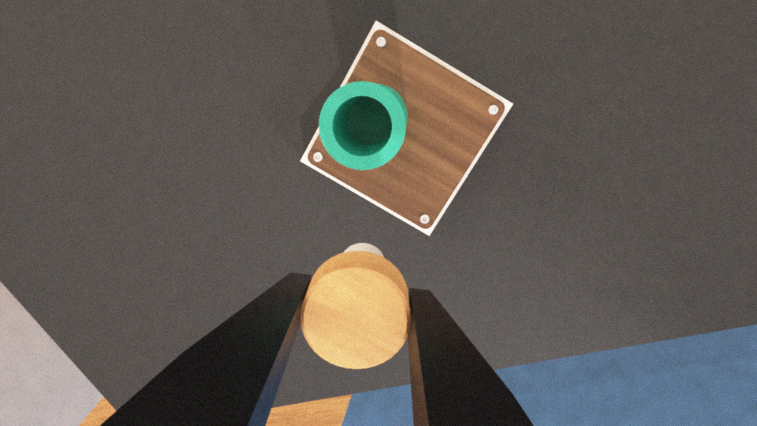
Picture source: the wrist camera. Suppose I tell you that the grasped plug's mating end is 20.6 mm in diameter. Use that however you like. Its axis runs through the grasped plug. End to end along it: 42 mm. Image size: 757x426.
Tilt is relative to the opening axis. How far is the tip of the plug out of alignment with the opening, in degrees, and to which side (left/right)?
3 degrees, left
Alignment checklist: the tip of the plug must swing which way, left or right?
right
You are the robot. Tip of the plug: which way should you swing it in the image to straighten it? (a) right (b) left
a
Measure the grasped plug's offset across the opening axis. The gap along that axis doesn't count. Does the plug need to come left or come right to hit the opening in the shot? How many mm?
Left, 2 mm
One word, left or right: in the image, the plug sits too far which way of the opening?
right
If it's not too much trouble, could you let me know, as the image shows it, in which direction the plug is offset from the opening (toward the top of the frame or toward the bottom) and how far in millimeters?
Toward the bottom of the frame, 45 mm
